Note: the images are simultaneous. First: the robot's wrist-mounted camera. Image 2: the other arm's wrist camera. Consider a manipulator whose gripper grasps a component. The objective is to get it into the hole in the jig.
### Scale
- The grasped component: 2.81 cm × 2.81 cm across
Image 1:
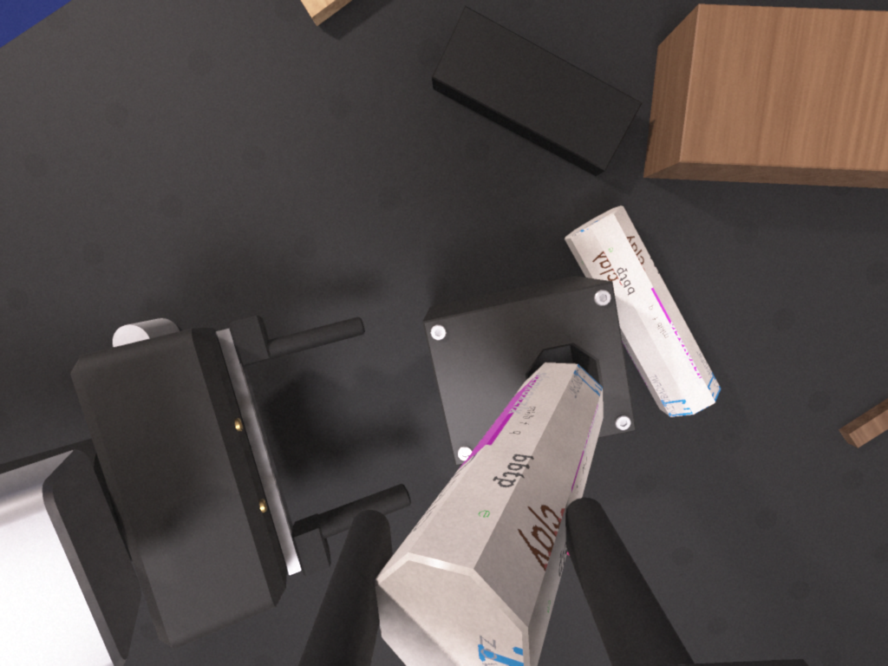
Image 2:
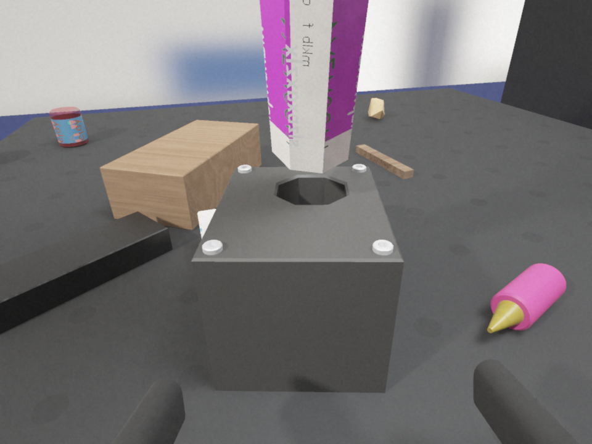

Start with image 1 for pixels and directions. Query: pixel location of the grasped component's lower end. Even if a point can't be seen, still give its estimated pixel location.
(563, 399)
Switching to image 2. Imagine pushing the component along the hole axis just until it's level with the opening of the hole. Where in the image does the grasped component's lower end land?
(311, 193)
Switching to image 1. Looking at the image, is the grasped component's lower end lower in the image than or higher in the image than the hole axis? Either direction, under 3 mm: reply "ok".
ok
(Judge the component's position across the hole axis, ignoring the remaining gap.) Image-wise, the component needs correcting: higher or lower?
Higher
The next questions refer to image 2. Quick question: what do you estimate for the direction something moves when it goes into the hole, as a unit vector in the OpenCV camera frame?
[0.02, 0.87, 0.49]
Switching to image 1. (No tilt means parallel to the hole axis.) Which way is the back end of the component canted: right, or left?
It's canted left.
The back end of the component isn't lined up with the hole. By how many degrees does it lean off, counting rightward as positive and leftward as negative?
-23.3°
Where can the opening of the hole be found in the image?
(564, 381)
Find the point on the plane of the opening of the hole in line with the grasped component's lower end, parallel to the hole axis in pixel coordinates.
(551, 384)
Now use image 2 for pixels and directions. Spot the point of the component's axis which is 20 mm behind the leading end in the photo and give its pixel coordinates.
(313, 101)
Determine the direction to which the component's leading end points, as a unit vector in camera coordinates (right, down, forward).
[0.01, 0.59, 0.81]
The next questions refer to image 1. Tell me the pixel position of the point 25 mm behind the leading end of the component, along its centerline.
(548, 428)
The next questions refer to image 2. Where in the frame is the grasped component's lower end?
(311, 146)
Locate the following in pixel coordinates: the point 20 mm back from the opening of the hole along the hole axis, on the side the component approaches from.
(311, 141)
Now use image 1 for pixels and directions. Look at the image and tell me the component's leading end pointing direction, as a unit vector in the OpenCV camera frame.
[0.42, -0.25, 0.87]
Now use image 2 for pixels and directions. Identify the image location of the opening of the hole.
(311, 188)
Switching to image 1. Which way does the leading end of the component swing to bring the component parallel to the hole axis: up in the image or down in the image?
Down
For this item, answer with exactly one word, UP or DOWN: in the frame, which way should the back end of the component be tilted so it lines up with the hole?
UP
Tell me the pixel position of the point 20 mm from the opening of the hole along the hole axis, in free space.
(577, 396)
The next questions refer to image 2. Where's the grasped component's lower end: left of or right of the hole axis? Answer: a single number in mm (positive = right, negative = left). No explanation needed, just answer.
0.1
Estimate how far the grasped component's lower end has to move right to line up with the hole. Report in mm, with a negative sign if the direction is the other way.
-0.1
